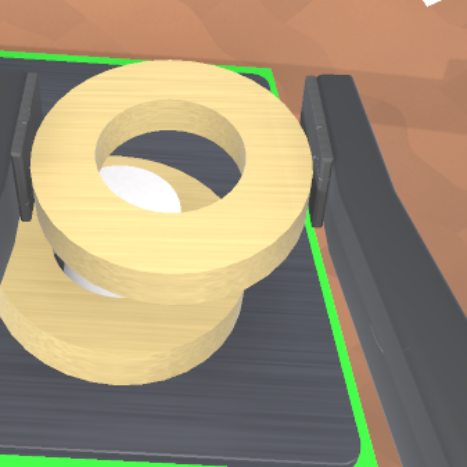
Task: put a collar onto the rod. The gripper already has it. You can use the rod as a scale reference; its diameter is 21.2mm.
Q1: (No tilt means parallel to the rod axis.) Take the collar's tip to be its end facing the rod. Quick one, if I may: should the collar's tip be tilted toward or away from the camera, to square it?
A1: Toward
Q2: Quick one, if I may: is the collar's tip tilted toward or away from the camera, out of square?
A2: Away
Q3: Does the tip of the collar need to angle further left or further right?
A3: Further left
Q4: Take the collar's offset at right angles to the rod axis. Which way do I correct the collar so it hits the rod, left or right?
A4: left
